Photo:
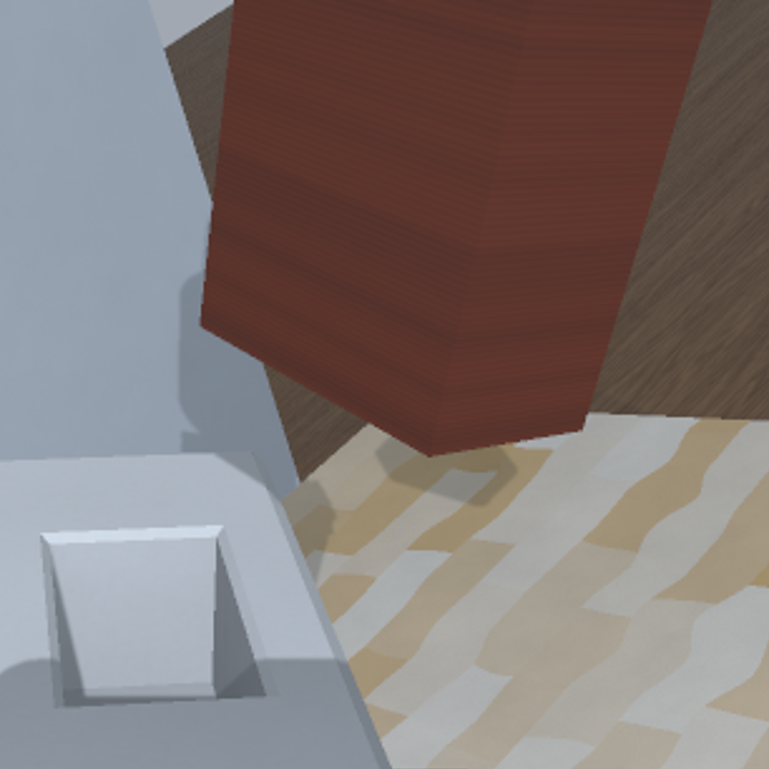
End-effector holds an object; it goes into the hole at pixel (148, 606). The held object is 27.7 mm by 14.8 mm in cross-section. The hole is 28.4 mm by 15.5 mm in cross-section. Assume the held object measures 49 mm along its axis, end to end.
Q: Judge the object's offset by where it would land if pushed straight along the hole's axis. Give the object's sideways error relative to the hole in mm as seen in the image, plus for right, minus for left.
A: +17.5 mm
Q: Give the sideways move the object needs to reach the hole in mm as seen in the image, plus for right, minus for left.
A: -17.5 mm
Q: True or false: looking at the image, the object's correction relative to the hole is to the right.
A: False
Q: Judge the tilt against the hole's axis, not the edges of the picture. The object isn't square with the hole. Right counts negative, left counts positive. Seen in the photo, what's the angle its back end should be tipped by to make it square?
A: 5.2°
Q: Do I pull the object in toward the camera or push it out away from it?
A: Pull it in toward the camera, 3.5 mm.
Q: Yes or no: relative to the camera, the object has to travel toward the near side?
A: Yes
